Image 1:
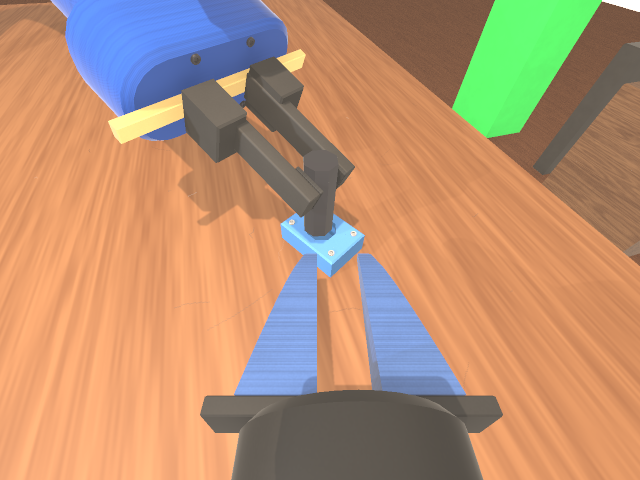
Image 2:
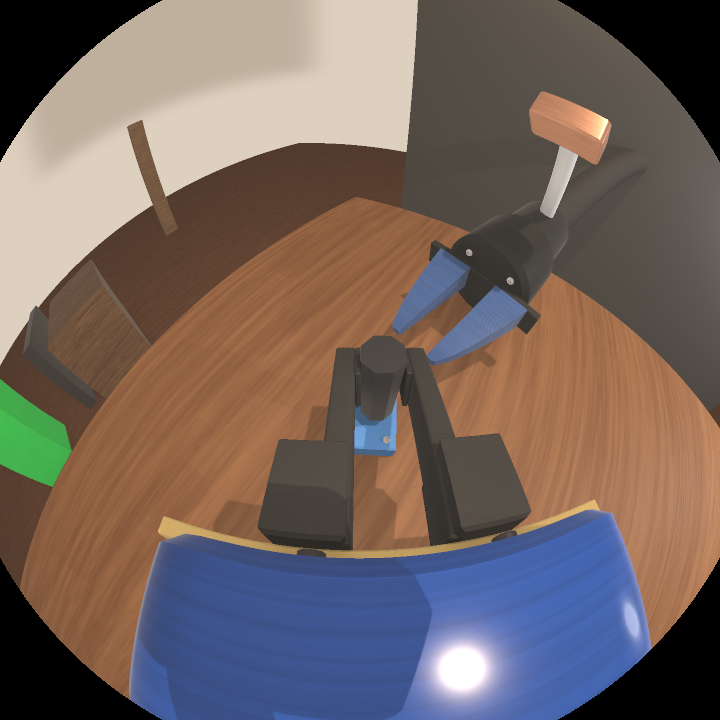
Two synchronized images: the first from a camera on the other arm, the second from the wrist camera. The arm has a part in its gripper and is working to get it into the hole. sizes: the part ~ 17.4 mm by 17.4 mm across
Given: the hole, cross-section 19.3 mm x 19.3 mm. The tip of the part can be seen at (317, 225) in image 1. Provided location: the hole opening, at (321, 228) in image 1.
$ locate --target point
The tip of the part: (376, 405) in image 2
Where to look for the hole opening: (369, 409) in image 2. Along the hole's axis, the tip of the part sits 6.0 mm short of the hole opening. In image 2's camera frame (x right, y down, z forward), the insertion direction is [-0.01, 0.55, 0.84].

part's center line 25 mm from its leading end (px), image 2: (379, 384)
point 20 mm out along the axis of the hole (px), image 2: (371, 394)
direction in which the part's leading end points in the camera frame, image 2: [0.00, 0.55, 0.84]
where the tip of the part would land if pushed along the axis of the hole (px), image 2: (375, 409)
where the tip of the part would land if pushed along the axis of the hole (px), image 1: (317, 231)
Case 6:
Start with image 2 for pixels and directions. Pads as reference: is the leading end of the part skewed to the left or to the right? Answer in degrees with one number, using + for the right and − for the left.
0
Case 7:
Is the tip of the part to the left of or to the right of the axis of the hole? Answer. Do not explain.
right
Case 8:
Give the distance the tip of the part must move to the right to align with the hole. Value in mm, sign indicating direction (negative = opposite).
-4
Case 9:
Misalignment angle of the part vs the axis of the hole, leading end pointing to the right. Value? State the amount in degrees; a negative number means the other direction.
+1
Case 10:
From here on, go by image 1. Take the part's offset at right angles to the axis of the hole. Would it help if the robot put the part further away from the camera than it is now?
Yes
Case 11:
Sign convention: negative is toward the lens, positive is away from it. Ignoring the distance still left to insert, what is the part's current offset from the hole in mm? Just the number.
-3
